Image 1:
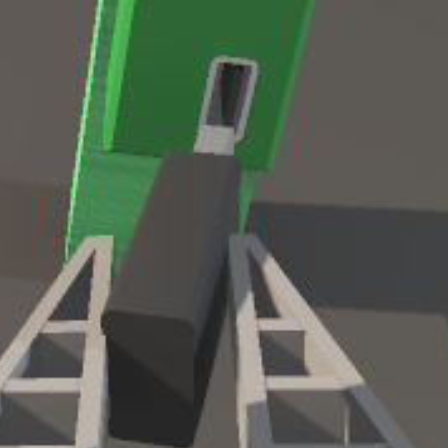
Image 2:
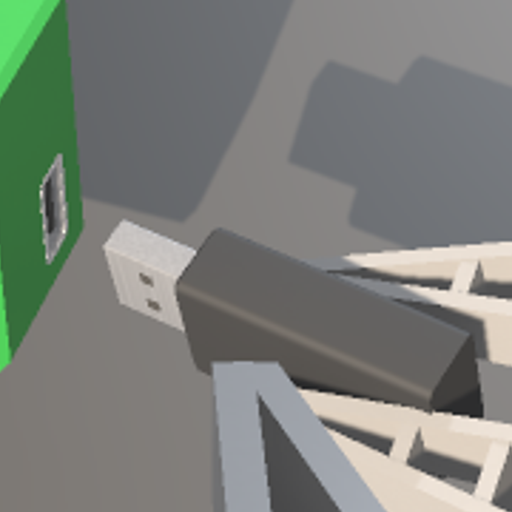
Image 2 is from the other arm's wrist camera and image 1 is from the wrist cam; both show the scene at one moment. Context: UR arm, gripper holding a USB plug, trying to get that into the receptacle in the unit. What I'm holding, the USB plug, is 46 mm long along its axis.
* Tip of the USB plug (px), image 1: x=217, y=162
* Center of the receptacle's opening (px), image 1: x=227, y=100
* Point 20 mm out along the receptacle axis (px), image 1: x=235, y=183
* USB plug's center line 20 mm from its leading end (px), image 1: x=191, y=245
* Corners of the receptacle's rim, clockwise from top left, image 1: x=218, y=61, x=252, y=65, x=236, y=137, x=203, y=133
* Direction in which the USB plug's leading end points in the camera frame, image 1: [0.22, -0.48, 0.85]
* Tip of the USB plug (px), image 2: x=120, y=261
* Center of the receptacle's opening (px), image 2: x=54, y=209
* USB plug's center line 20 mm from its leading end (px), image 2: x=263, y=323
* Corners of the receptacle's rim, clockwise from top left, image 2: x=58, y=159, x=65, y=231, x=49, y=259, x=42, y=187
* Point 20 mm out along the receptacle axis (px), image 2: x=211, y=250
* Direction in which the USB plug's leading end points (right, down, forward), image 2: [-0.81, -0.33, 0.49]
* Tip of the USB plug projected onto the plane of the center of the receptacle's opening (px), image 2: x=53, y=243
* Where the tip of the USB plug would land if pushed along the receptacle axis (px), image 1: x=214, y=128
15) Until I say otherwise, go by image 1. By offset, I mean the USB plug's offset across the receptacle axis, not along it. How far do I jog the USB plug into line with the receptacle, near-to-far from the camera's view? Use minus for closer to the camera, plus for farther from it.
-4.6 mm
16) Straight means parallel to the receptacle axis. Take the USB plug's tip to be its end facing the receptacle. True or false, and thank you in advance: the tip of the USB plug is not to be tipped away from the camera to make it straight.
True
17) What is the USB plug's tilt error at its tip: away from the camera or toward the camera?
The tip is off by 5° away from the camera.
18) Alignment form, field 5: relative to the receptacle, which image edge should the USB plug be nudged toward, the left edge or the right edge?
Right edge
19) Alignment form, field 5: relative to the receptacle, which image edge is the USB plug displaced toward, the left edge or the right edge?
Left edge
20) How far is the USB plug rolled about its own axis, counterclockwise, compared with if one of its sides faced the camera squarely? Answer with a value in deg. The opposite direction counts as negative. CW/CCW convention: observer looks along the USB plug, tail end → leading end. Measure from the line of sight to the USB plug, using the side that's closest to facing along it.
14
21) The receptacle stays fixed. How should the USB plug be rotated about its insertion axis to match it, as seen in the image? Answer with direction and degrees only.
clockwise 10 degrees
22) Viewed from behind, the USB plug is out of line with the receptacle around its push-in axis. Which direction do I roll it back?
Clockwise
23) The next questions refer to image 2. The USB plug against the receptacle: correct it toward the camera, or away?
toward the camera
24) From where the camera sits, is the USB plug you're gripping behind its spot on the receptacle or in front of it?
Behind
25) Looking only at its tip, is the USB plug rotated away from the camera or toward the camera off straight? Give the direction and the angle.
Away from the camera, 10°
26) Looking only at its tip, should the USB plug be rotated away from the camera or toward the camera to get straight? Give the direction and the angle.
Toward the camera, 10°
